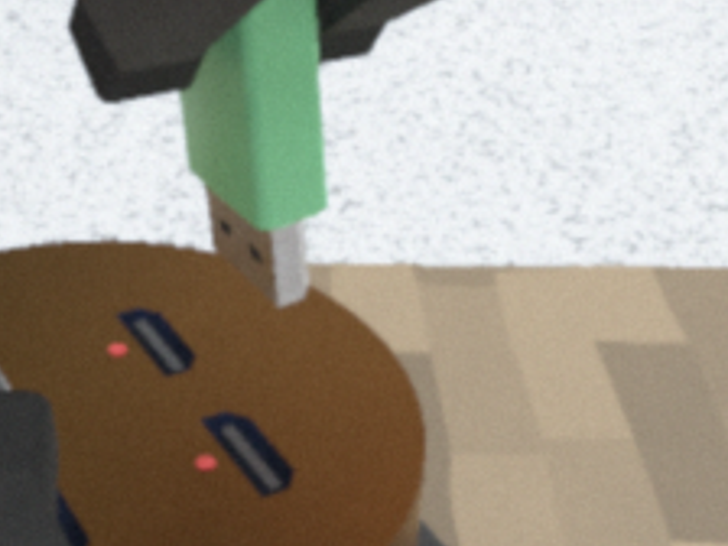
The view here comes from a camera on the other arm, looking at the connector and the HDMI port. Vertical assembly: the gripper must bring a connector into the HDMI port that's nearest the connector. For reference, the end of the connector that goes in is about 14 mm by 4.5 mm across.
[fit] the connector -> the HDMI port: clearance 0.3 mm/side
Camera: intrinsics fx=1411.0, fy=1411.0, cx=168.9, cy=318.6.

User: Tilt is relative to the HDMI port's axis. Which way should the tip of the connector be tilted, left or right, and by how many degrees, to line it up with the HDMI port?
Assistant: Left, 6 degrees
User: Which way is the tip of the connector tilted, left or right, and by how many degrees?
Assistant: Right, 6 degrees
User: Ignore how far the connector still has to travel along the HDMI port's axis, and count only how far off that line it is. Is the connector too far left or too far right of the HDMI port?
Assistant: right
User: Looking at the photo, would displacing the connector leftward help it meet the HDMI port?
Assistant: Yes
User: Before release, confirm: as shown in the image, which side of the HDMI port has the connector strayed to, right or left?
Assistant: Right
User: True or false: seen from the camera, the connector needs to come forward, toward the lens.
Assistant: True
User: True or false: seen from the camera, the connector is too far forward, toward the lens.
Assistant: False
